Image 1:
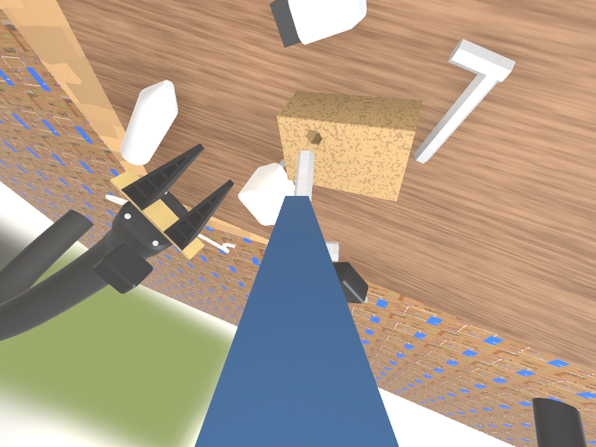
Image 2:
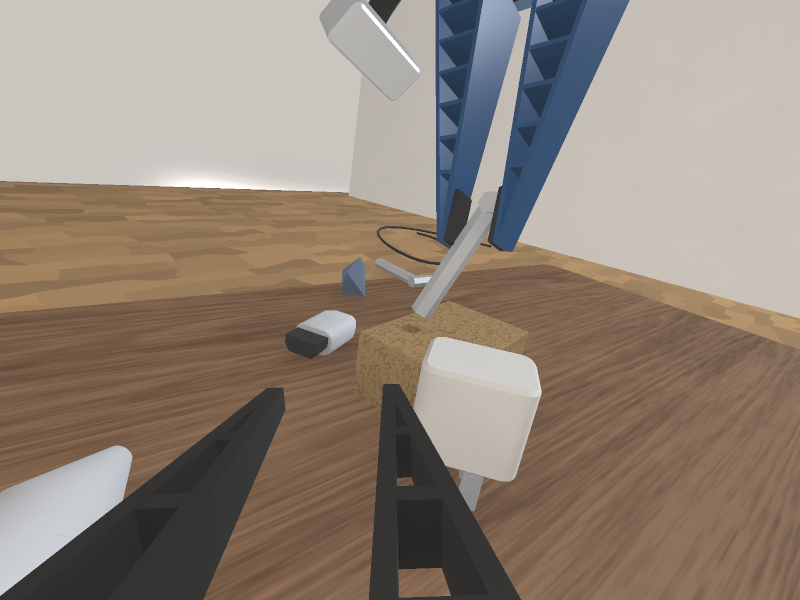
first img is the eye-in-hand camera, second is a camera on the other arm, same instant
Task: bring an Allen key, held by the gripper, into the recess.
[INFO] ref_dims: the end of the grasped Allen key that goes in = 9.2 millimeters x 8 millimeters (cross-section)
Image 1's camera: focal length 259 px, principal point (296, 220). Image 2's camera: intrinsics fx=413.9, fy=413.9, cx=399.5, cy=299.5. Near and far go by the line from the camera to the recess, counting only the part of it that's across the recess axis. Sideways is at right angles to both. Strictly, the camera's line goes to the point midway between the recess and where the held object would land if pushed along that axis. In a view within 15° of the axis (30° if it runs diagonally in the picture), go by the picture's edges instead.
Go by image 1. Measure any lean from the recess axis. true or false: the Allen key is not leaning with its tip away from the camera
true

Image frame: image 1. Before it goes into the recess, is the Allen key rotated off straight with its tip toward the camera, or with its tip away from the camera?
It's rotated with its tip toward the camera.

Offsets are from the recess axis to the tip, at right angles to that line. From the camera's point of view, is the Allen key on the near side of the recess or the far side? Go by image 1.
The far side.

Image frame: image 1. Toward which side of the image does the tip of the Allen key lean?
Left

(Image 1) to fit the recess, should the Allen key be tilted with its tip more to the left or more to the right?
right
